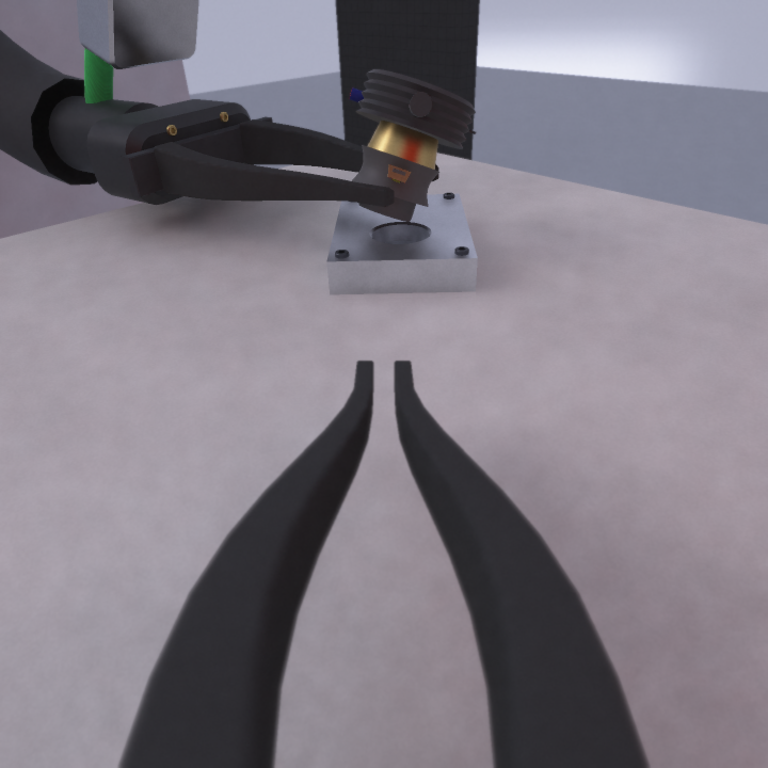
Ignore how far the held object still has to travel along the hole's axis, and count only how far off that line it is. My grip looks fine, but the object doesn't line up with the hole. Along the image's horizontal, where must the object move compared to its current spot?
To the right of it.

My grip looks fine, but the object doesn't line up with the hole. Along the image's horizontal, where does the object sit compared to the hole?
To the left of it.

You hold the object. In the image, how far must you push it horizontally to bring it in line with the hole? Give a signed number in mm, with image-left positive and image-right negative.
-6.7 mm

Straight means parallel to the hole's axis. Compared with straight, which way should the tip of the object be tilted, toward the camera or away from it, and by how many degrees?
Away from the camera, 15°

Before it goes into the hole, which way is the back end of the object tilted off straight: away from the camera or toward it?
The back end is tilted 15° away from the camera.

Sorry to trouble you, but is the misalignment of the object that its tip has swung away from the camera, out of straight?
No

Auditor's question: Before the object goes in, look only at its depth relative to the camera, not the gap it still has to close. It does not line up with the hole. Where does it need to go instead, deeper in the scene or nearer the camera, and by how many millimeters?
Nearer the camera, 5.0 mm

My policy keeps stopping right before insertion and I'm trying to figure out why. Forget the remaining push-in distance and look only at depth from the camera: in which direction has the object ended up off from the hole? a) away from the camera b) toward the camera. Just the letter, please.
a

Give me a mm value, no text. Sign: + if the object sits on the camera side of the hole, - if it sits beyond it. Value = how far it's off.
-5.0

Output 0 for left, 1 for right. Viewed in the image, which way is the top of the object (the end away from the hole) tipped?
1
